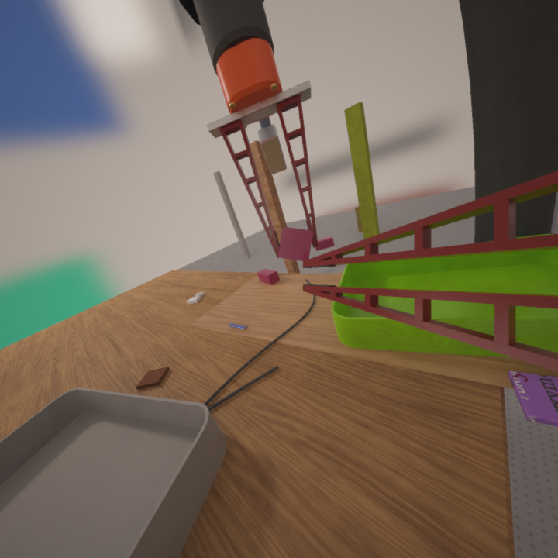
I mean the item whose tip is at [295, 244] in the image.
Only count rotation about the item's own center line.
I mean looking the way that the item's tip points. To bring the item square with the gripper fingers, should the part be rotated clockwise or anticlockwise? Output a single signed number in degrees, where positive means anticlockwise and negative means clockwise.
-24
